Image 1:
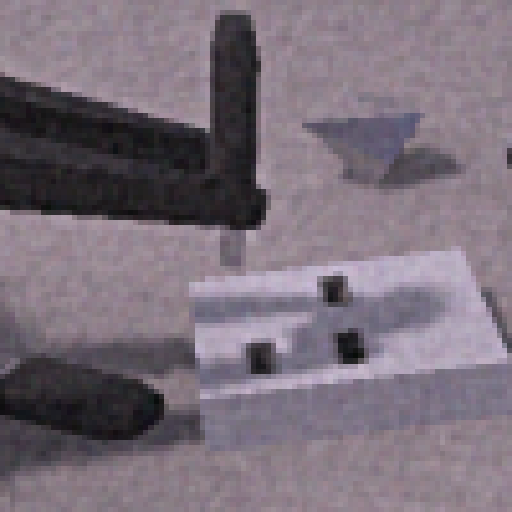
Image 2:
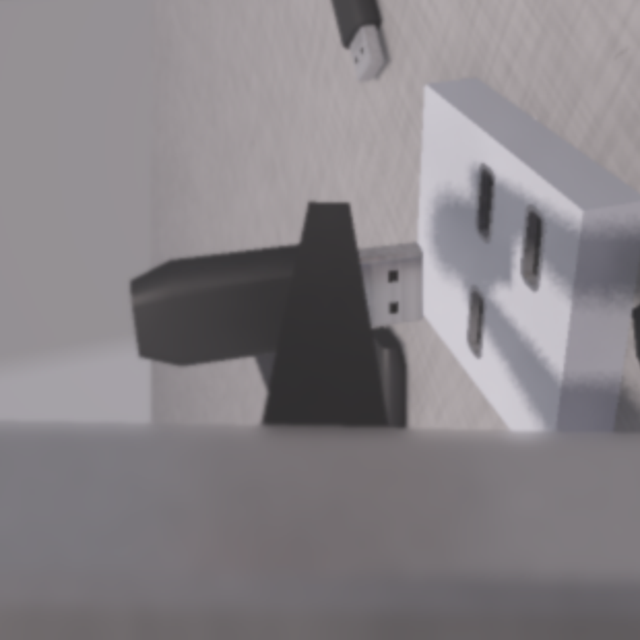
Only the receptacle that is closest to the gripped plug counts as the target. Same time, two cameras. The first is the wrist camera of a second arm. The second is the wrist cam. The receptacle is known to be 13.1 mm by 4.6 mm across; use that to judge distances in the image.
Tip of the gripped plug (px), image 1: (230, 257)
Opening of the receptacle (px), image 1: (261, 358)
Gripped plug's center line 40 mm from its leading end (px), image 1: (235, 42)
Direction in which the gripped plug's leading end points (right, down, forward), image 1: [-0.03, 0.89, 0.45]
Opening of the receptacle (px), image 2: (532, 248)
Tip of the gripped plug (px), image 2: (420, 281)
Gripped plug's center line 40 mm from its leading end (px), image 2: (160, 315)
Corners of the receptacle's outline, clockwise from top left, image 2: (529, 207), (543, 219), (536, 289), (522, 275)
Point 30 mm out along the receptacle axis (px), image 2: (363, 278)
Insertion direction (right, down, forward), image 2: [0.95, -0.12, 0.30]
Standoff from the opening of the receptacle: 21.8 mm
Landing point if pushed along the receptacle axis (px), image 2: (543, 258)
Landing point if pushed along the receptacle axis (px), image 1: (243, 360)
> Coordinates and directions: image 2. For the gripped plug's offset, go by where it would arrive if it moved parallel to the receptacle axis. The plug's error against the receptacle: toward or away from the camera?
Toward
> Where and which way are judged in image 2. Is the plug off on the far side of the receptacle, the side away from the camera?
No
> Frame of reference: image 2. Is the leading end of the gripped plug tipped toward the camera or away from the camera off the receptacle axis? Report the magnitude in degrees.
Toward, 8°
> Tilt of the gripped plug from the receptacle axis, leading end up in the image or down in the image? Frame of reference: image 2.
Down
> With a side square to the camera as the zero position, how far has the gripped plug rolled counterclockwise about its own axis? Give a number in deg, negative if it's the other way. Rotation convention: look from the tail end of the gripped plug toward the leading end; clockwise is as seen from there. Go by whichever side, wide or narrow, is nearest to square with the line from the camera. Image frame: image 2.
-32
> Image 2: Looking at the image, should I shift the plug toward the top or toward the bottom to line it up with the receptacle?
Shift it toward the top of the image.
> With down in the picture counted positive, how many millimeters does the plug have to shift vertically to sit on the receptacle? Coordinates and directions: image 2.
-1.9 mm
